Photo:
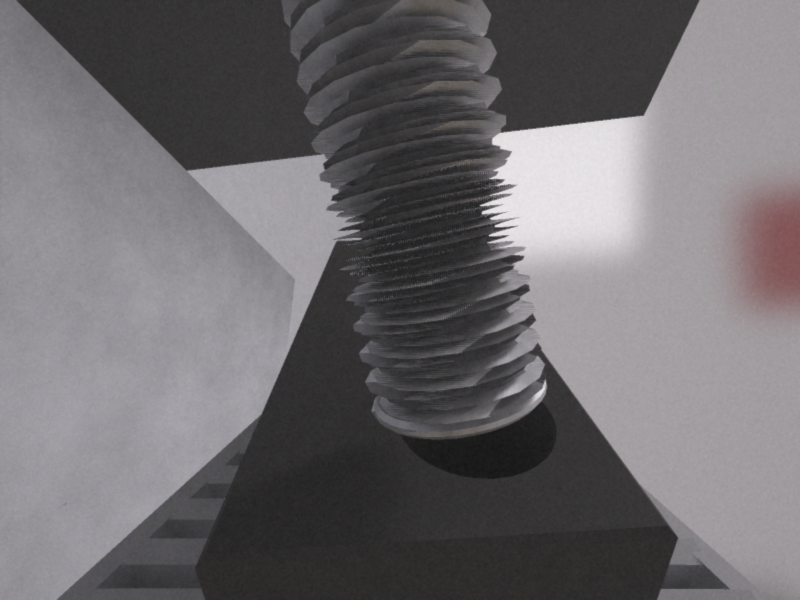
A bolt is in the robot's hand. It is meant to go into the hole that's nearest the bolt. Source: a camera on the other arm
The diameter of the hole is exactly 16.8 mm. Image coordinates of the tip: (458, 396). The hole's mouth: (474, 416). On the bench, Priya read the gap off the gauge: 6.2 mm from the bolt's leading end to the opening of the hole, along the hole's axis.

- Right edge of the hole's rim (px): (555, 424)
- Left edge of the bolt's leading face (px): (383, 406)
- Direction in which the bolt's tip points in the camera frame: [0.20, 0.97, 0.14]
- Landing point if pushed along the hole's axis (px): (456, 449)

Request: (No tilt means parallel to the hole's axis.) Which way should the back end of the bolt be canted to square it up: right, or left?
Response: It should be canted right.

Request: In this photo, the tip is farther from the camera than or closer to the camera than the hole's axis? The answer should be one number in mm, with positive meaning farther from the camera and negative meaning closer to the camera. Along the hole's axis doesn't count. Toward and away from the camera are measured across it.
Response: -5.2

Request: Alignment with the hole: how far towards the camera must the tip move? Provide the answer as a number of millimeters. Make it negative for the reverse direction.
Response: -5.2

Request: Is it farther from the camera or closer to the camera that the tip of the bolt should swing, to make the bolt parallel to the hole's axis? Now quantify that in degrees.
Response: Farther, 12 deg

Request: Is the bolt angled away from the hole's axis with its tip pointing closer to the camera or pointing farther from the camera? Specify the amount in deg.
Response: Closer, 12 deg
